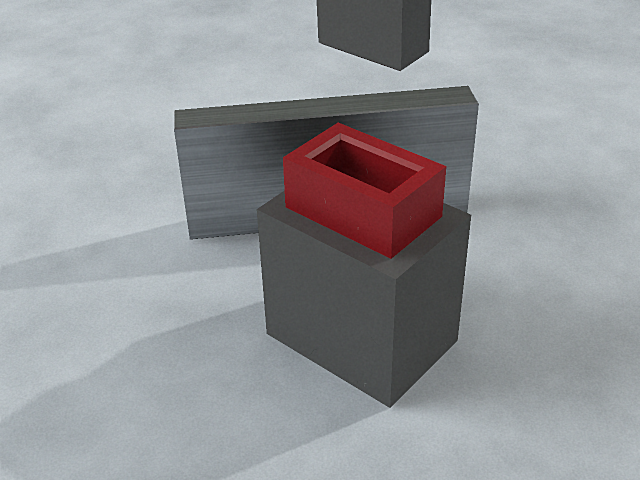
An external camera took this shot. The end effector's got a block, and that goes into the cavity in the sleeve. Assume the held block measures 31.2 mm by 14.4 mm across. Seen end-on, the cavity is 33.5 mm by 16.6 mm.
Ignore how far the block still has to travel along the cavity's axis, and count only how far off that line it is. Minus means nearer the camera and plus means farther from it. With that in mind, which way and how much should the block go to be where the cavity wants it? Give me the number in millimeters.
+5 mm
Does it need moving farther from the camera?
Yes.
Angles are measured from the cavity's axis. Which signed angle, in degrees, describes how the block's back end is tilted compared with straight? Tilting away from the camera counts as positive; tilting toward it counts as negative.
-2°
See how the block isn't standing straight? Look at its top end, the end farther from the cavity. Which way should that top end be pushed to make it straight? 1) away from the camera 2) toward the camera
1
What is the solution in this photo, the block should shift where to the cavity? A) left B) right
A
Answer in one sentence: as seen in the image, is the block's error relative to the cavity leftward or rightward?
Its error is rightward.
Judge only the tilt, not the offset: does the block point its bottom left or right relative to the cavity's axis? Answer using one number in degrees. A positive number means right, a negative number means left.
+1
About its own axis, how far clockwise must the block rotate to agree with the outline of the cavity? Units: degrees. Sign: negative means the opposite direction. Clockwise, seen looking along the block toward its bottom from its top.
0
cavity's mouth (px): (363, 161)
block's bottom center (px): (372, 49)
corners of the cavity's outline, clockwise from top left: (310, 155), (340, 135), (418, 168), (388, 190)
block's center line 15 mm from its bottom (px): (372, 2)
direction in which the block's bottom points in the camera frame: [0.05, 0.77, 0.64]
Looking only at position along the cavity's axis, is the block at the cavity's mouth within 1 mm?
no
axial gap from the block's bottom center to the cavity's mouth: 4.4 cm
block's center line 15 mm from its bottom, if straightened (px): (373, 2)
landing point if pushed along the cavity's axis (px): (370, 169)
